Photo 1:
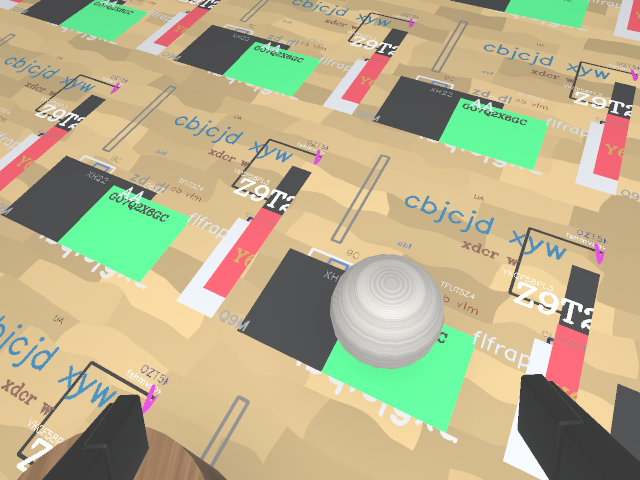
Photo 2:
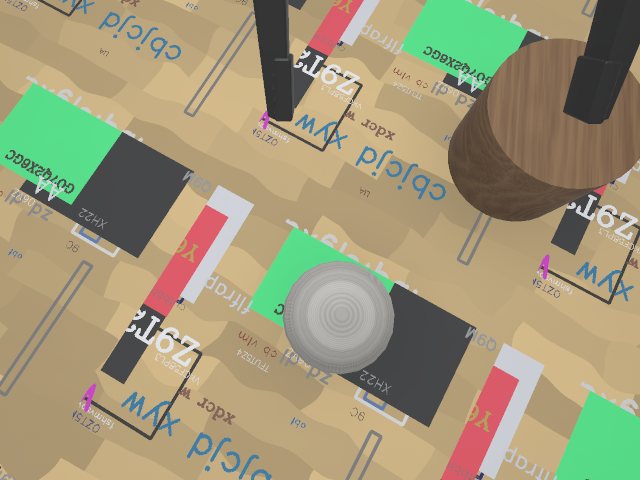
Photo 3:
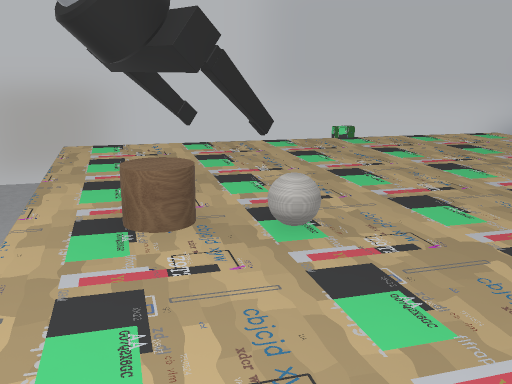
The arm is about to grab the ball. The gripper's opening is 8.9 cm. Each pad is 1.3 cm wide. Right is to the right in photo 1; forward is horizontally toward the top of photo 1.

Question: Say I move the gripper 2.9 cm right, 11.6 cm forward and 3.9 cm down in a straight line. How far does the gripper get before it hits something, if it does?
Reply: All the way
